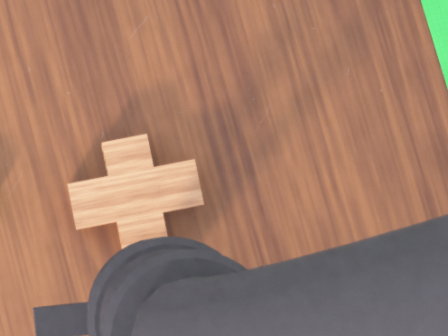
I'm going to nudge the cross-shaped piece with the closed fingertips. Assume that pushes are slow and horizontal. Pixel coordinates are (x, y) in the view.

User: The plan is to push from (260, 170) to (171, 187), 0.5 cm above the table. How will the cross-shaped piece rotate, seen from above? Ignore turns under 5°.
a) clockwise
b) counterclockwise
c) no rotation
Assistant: c
